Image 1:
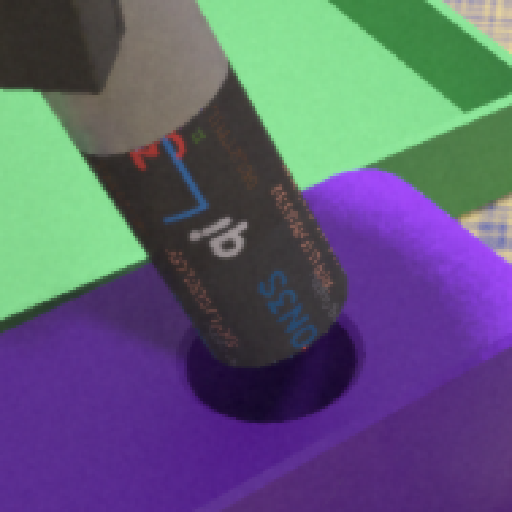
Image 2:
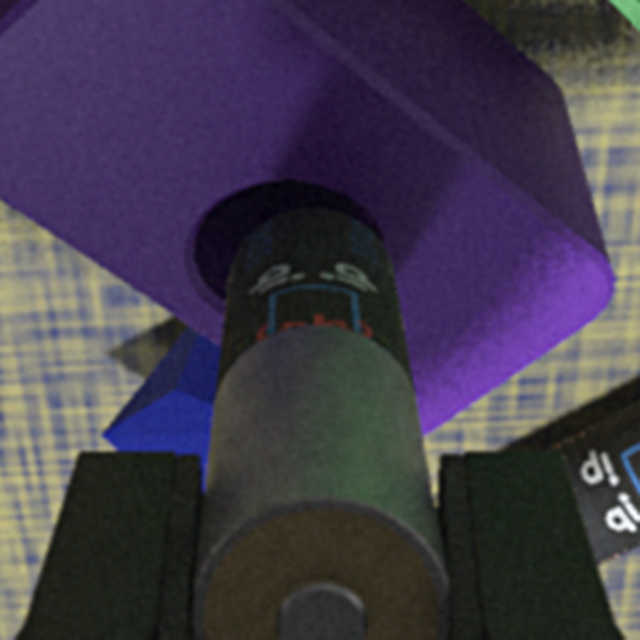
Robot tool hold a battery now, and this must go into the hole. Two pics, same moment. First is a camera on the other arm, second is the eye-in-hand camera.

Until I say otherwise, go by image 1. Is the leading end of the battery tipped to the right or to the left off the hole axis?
Right
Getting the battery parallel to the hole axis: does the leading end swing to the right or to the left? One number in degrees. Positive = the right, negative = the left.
-21
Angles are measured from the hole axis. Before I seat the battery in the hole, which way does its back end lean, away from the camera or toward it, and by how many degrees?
Away from the camera, by 5 degrees.
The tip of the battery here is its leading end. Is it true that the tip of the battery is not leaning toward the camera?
No
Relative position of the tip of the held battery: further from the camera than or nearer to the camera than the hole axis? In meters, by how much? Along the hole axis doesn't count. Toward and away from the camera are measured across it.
0.0030 m further
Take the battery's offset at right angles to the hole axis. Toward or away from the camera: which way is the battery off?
Away from the camera
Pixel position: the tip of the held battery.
(278, 312)
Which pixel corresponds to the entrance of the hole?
(270, 354)
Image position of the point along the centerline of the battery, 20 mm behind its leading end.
(210, 200)
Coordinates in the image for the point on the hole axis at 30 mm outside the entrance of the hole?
(253, 176)
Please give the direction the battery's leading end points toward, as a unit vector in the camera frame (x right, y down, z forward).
[0.37, 0.65, 0.66]
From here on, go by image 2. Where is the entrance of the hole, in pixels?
(285, 257)
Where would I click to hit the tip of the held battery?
(312, 287)
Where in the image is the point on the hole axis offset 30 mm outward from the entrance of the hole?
(288, 442)
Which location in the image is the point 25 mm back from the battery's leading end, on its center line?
(314, 374)
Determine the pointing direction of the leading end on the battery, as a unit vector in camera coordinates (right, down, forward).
[-0.02, -0.20, 0.98]
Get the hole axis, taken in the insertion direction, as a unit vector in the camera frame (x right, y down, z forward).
[-0.03, -0.54, 0.84]
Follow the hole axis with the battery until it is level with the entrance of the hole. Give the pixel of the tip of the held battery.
(310, 261)
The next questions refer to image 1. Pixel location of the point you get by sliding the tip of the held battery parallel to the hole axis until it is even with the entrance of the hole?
(280, 338)
